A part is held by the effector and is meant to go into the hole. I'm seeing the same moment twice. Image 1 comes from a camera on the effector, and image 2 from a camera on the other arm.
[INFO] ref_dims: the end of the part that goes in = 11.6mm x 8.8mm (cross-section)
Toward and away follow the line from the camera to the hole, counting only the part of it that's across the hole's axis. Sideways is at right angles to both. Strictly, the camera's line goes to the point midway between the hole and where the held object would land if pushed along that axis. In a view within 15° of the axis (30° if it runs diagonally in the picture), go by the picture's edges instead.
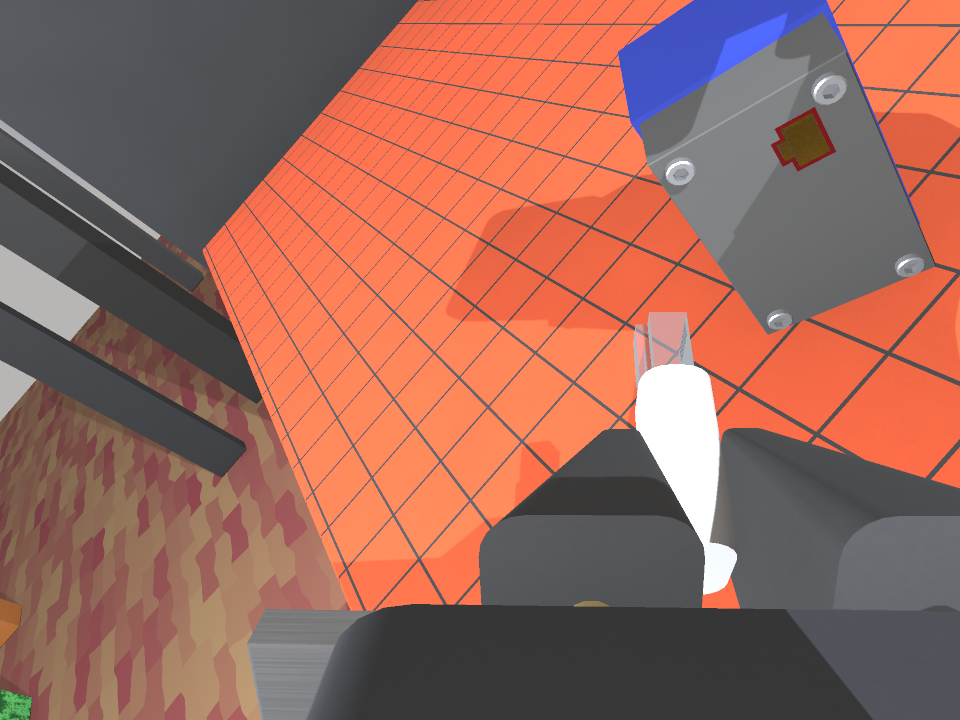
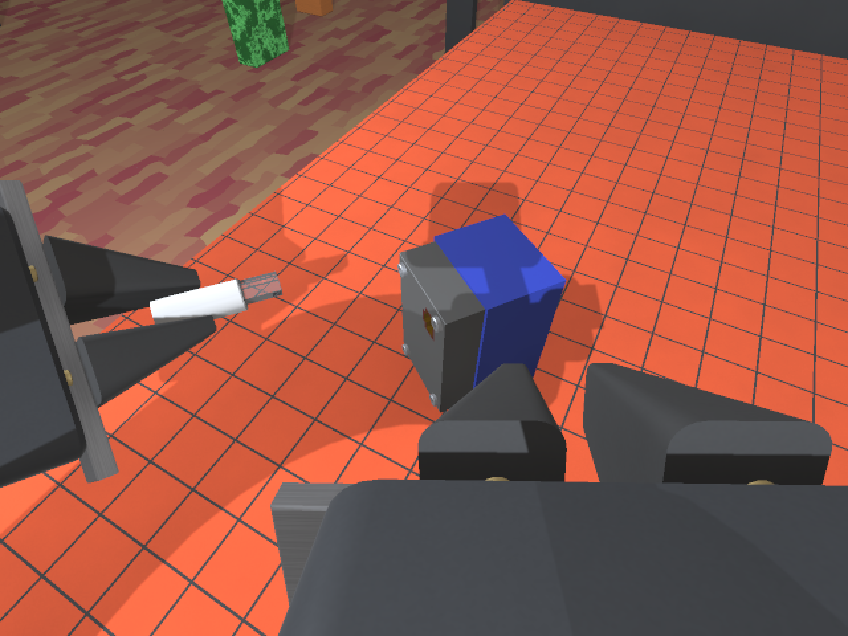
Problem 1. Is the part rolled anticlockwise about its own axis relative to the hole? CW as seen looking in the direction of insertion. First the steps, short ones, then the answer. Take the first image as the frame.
Across its leading end, its midline runs from (640, 333) to (688, 333)
Matched to the hole, that would run from (643, 341) to (685, 324)
So it's rolled about 34° clockwise
Answer: no

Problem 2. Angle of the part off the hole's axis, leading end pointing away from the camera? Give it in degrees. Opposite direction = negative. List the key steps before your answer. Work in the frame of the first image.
If it were straight, the part would be seen about 48° from end-on
It's seen about 47° from end-on
Its rear end leans 48 - 47 = 1° nearer to the camera, so its leading end points further from the camera
Answer: +1
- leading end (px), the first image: (664, 333)
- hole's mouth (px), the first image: (805, 140)
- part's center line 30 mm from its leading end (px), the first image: (679, 468)
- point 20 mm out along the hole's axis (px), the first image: (830, 193)
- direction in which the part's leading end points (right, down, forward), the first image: [0.09, -0.75, 0.66]
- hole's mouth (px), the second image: (429, 324)
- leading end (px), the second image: (280, 284)
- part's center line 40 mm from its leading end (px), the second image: (178, 312)
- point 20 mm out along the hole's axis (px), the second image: (386, 340)
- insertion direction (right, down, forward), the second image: [0.90, -0.33, 0.28]
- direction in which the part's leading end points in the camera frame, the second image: [0.92, -0.29, 0.28]
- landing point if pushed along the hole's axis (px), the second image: (396, 248)
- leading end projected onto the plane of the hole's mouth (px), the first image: (635, 170)

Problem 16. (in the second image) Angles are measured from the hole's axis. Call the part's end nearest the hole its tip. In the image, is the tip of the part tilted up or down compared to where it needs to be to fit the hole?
down

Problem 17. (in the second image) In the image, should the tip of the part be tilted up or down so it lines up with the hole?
up
